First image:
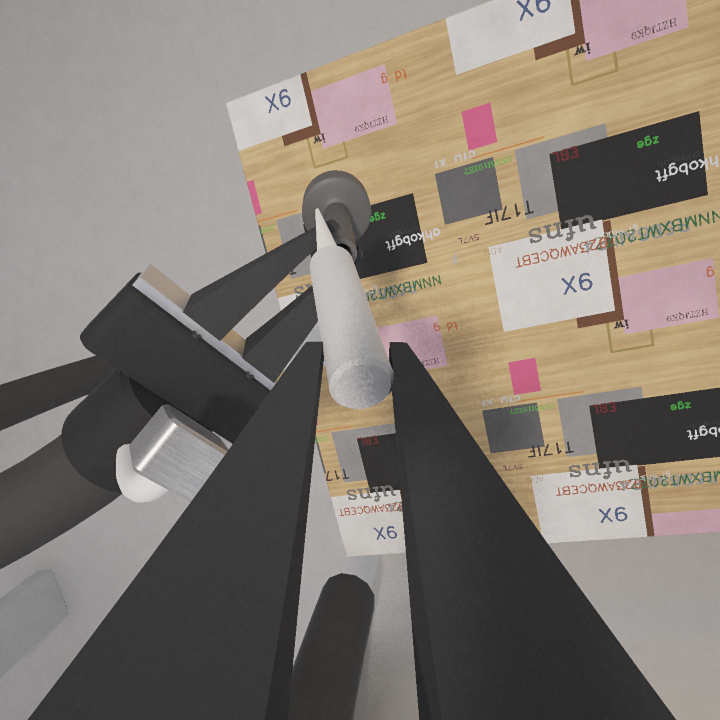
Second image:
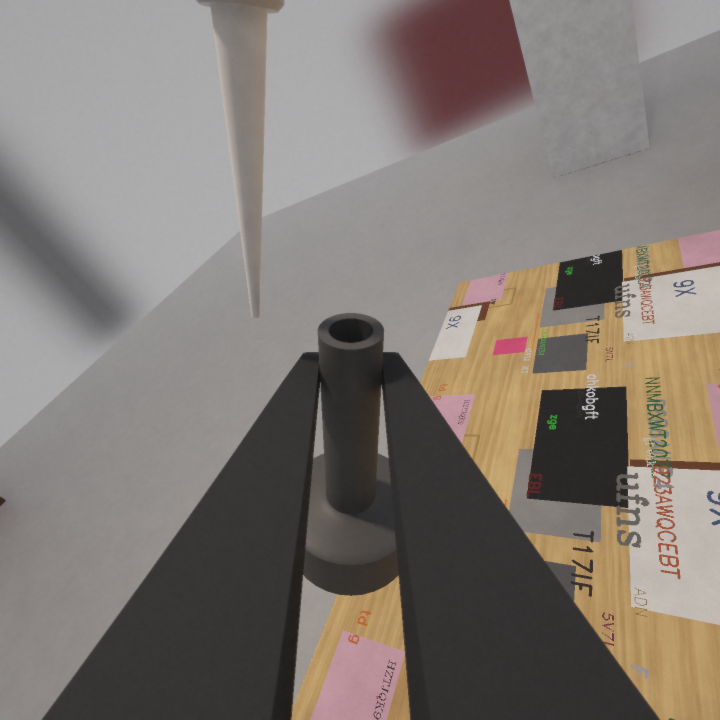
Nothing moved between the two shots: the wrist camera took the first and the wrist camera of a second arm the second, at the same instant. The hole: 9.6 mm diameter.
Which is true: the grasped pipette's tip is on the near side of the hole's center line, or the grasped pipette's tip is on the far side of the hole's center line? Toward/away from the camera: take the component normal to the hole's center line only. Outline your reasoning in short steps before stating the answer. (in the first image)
The first image: leading end at [317, 210], hole at [341, 253]
The second image: leading end at [255, 316], hole at [350, 330]
Let g be the gap along the axis, d the offset away from the first image's camera, and s the offset to the right in the first image
s ≈ -9.3 mm
In the first image it looks -18.8 mm out along the axis: 0.38 g + 0.92 d + 0.06 s = -18.8
In the second image it looks 3.1 mm out along the axis: 0.84 g - 0.34 d + 0.42 s = 3.1
Solving: g = 0.3 mm, d = -19.9 mm
So: near side
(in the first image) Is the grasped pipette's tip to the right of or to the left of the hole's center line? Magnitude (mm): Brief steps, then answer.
Leading end at [317, 210], hole at [341, 253]
Gap along the axis ≈ 0.2 mm
Pushed straight in, it lands at [317, 210]
Its miss has a component of 21.2 px left
Scale that way ≈ 2.3 px/mm
Offset = 21.2 / 2.3 = 9.2 mm
So: left, 9.2 mm
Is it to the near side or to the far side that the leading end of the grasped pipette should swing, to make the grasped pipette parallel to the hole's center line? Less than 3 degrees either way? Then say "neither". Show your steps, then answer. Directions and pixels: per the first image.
If it were straight, the grasped pipette would be seen about 17° from end-on
It's seen about 18° from end-on
Its tail end leans 18 - 17 = 1° to the far side, so its leading end points to the near side
So: neither
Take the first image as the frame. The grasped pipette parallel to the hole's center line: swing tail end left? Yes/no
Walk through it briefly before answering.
Leading end at [317, 210]
50 mm back along its center line: [329, 259]
If it were straight, that would be at [316, 256]
The difference has a component of 12.7 px right
At about 3.04 px/mm, that's 12.7 / 3.04 = 4.2 mm
Its tail end leans asin(4.2 / 50) = 5° that way, so its leading end points left
So: yes
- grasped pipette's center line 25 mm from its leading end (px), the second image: [249, 201]
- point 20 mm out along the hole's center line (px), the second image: [350, 240]
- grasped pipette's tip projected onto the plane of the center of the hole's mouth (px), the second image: [255, 317]
